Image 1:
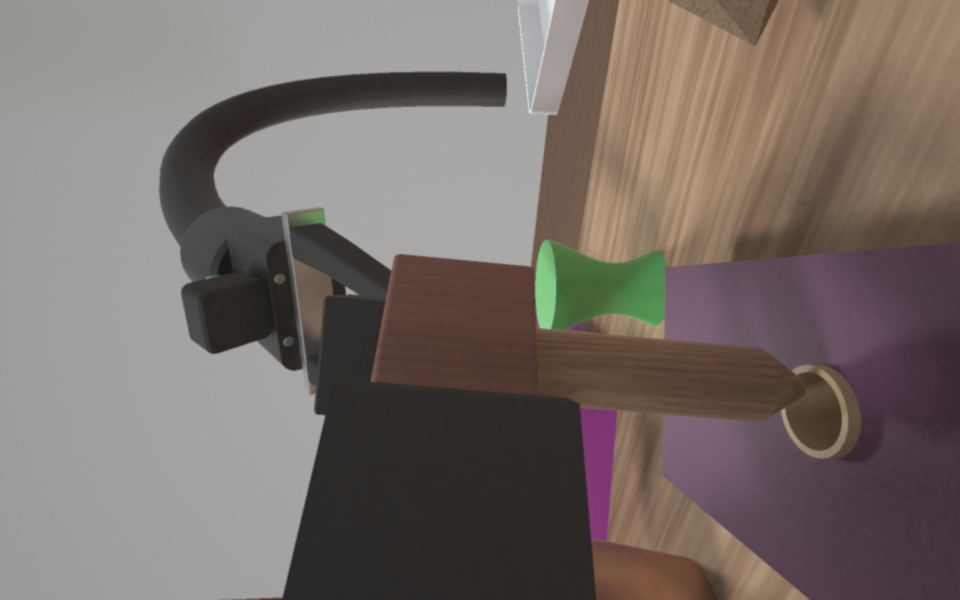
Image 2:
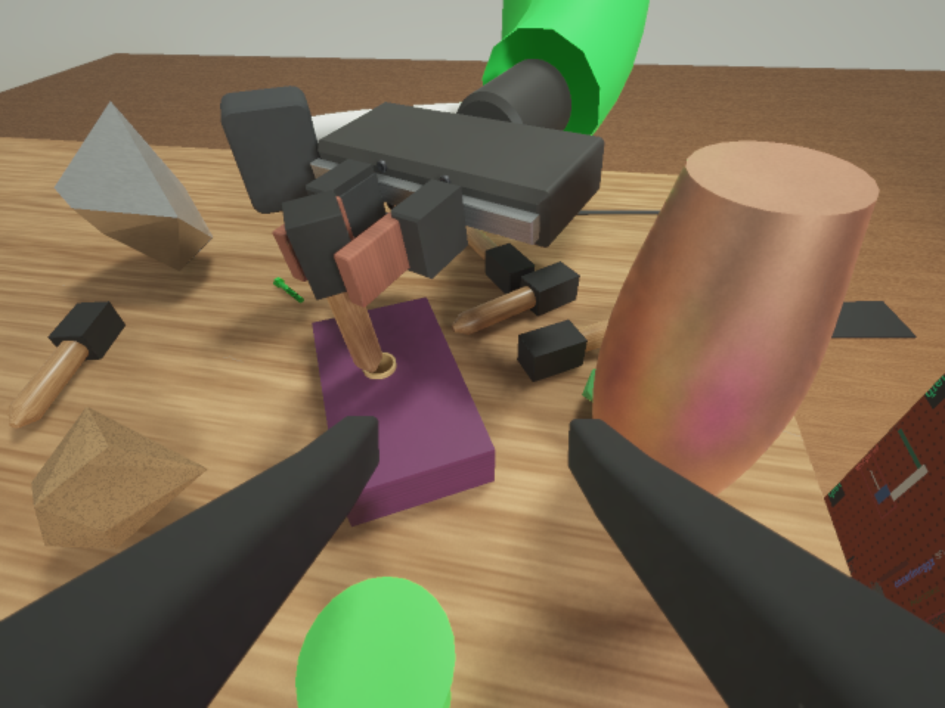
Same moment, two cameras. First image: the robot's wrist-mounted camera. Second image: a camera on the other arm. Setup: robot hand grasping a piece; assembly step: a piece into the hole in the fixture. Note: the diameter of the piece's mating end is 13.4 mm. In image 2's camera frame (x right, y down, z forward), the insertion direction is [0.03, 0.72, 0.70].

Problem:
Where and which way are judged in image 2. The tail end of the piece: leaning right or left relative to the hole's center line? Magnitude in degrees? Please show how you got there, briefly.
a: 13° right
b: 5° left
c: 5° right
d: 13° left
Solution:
Tip at x=372, y=369
50 mm back along its center line: x=340, y=286
If it were straight, that would be at x=350, y=282
The difference has a component of 10.9 px left
At about 2.58 px/mm, that's 10.9 / 2.58 = 4.2 mm
Its tail end leans asin(4.2 / 50) = 5° that way, so its tip points right
Final answer: b

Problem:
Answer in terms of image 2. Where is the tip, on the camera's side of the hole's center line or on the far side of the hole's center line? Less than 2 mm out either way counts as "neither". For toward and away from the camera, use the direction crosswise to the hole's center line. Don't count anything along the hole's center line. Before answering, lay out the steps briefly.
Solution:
Image 2: tip at x=372, y=369, hole at x=378, y=363
Image 1: tip at x=798, y=387, hole at x=811, y=410
Let g be the gap along the axis, d the offset away from image 2's camera, and s the offset to the right in image 2
s ≈ -3.4 mm
In image 2 it looks -1.8 mm out along the axis: 0.72 g + 0.69 d + 0.01 s = -1.8
In image 1 it looks 1.4 mm out along the axis: 0.8 g - 0.58 d + 0.16 s = 1.4
Solving: g = 0.3 mm, d = -2.9 mm
Final answer: Camera's side

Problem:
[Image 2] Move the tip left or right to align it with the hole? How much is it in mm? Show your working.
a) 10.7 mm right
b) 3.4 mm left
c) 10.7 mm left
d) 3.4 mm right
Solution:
Tip at x=372, y=369, hole at x=378, y=363
Gap along the axis ≈ 0.3 mm
Pushed straight in, it lands at x=372, y=369
Its miss has a component of 7.4 px left
Scale that way ≈ 2.15 px/mm
Offset = 7.4 / 2.15 = 3.4 mm
Final answer: d

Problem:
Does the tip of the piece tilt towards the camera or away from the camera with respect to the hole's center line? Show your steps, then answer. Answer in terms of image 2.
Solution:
Tip at x=372, y=369
50 mm back along its center line: x=340, y=286
If it were straight, that would be at x=350, y=282
The difference has a component of 2.1 px towards the camera
At about 1.44 px/mm, that's 2.1 / 1.44 = 1.5 mm
Its tail end leans asin(1.5 / 50) = 2° that way, so its tip points away from the camera
Final answer: Away
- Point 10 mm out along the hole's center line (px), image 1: x=757, y=411
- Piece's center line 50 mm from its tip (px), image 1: x=528, y=364
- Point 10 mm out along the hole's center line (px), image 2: x=375, y=348
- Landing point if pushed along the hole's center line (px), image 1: x=799, y=387

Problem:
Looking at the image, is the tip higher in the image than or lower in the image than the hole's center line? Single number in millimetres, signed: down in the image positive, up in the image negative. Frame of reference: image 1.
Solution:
-4.0

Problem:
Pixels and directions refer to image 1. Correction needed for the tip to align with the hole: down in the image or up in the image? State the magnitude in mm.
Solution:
Down, 4.0 mm
